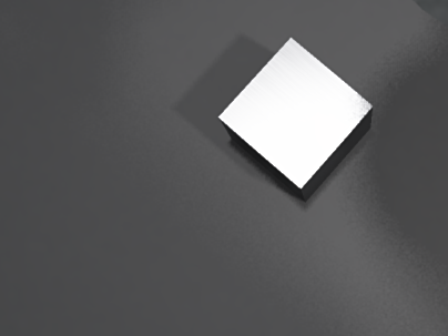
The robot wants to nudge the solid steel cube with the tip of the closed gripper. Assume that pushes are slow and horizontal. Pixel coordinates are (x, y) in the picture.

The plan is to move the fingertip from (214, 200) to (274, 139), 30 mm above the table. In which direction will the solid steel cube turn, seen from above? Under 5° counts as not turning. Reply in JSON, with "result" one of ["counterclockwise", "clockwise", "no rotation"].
{"result": "no rotation"}
